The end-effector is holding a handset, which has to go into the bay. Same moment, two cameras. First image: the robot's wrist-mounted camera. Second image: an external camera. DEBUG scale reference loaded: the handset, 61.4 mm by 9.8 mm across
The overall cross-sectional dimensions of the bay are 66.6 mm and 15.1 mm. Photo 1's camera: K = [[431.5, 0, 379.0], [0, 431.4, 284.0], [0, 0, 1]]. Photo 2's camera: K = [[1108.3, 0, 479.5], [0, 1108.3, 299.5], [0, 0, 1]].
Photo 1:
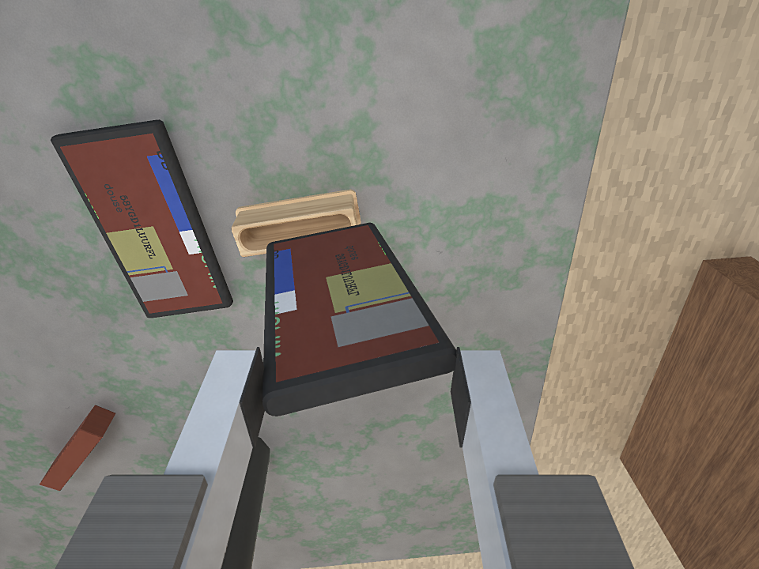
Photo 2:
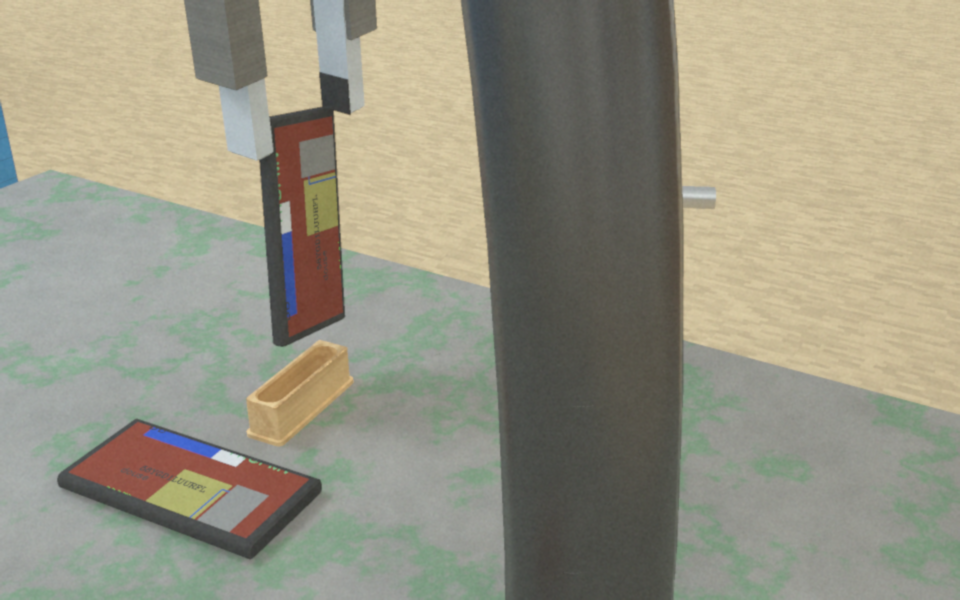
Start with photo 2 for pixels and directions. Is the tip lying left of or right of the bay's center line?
right
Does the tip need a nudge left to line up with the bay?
yes
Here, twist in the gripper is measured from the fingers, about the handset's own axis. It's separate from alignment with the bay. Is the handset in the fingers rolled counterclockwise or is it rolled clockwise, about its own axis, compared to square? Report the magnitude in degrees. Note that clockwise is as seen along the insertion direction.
7° counterclockwise
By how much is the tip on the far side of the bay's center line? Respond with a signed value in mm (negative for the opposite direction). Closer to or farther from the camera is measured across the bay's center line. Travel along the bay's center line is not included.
15.1
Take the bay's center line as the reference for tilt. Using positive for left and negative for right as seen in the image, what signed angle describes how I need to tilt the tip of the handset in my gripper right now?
-2°
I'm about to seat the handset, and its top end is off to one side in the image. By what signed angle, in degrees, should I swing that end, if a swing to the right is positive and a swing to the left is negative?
-2°
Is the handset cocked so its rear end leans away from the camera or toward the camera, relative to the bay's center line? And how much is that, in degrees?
11° away
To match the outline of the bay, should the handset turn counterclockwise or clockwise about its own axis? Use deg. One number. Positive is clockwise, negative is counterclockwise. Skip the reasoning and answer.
-1
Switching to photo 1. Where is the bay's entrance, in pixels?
[295, 233]
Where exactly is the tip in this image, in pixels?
[322, 239]
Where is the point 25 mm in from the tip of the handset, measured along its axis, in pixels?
[327, 256]
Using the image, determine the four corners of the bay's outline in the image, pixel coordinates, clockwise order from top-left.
[236, 230], [348, 213], [353, 236], [244, 252]
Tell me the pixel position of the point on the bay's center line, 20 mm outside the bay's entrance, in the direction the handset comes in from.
[292, 250]
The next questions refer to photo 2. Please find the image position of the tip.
[310, 331]
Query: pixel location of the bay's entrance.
[298, 371]
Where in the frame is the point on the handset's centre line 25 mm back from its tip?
[307, 289]
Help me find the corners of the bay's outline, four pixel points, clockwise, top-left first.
[252, 397], [320, 342], [341, 348], [274, 403]
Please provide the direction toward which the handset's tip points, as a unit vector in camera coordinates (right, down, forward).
[0.02, 0.96, 0.29]
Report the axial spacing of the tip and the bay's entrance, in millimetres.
17.1
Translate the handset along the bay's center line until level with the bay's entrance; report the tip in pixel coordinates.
[312, 356]
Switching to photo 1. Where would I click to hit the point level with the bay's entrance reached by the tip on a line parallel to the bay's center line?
[323, 226]
